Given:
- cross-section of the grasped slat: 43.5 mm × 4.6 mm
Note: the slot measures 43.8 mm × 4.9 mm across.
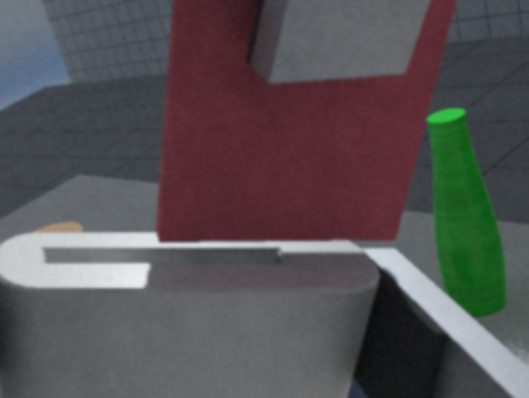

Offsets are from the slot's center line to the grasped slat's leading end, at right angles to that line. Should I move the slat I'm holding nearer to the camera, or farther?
I should move it nearer.
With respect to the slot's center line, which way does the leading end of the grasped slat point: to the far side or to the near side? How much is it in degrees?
0.4° to the near side
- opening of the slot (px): (162, 255)
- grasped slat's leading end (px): (273, 236)
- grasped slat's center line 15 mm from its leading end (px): (286, 161)
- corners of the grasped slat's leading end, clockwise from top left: (155, 232), (386, 229), (395, 240), (158, 243)
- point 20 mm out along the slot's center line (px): (173, 154)
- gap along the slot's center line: 2.7 mm
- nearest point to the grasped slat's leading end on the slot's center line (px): (164, 242)
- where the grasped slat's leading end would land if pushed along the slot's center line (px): (271, 249)
